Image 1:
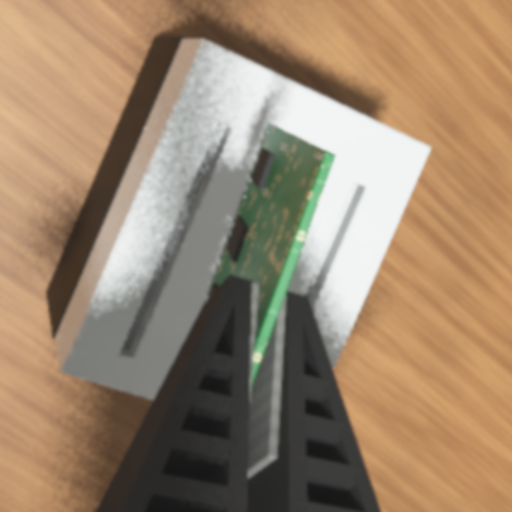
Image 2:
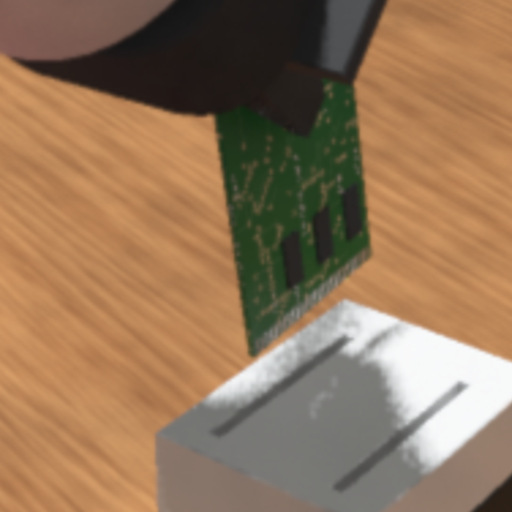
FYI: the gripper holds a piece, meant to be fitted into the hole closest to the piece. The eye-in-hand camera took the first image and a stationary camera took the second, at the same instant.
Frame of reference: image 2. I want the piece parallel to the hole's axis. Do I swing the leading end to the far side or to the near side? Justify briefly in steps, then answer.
If it were straight, the piece would be seen about 59° from end-on
It's seen about 62° from end-on
Its tail end leans 62 - 59 = 3° to the far side, so its leading end points to the near side
Answer: Far side
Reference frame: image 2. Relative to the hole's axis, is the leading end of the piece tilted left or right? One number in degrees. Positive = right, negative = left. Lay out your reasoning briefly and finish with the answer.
Leading end at (313, 305)
30 mm back along its center line: (299, 194)
If it were straight, that would be at (316, 196)
The difference has a component of 16.7 px left
At about 4.19 px/mm, that's 16.7 / 4.19 = 4.0 mm
Its tail end leans asin(4.0 / 30) = 8° that way, so its leading end points right
Answer: 8
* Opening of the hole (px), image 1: (176, 241)
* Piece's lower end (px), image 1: (225, 251)
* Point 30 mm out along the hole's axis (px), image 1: (202, 273)
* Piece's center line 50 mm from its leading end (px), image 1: (253, 318)
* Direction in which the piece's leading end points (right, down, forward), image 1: [-0.20, -0.16, 0.97]
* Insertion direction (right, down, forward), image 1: [-0.33, -0.18, 0.92]
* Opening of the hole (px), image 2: (285, 382)
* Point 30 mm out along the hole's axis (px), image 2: (286, 280)
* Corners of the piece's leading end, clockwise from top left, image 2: (250, 356), (365, 257), (370, 258), (256, 357)
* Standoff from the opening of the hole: 22.6 mm
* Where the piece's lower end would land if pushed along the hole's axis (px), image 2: (311, 381)
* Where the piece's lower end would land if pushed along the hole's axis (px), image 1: (203, 230)
